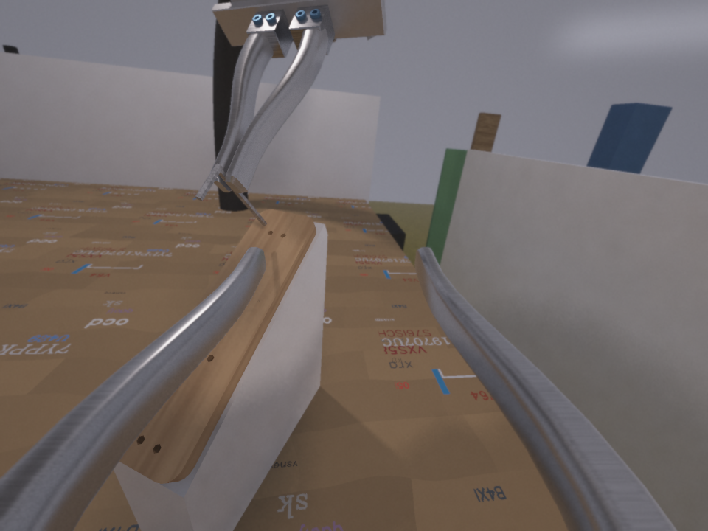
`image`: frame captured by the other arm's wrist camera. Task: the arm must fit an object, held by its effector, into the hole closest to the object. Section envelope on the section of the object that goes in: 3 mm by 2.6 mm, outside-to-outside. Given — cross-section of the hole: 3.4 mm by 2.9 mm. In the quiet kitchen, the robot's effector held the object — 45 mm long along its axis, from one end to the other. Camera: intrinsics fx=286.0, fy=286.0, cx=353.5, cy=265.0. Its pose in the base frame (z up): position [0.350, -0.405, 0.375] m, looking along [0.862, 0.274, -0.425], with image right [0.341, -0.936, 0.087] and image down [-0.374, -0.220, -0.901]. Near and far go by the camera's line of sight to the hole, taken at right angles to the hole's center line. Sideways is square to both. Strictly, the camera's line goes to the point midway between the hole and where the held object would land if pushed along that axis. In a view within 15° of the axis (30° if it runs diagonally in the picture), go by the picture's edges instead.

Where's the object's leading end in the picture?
(264, 224)

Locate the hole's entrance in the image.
(270, 232)

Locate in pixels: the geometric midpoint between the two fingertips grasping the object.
(227, 187)

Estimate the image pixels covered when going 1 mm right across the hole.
1.8

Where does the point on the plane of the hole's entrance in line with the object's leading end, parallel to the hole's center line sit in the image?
(270, 234)

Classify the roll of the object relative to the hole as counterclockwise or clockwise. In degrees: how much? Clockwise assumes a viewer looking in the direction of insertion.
Hard to tell from this view: probably between 27 degrees clockwise and 35 degrees counterclockwise. I'd look again from closer, or from another side.

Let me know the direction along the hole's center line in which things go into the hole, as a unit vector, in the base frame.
[0.55, 0.00, -0.83]

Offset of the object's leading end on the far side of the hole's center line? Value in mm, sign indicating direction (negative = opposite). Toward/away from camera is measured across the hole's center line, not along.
-1

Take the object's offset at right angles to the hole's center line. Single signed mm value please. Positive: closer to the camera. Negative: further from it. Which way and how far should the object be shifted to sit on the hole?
-1

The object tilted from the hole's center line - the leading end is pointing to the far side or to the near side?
far side

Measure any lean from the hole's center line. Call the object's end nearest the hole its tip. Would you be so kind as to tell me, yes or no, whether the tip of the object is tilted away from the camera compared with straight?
Yes

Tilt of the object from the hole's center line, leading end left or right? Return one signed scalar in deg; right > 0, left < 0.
+7

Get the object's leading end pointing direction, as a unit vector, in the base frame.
[0.69, 0.01, -0.72]

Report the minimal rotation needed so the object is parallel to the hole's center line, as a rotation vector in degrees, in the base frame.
[0, 10, 0]
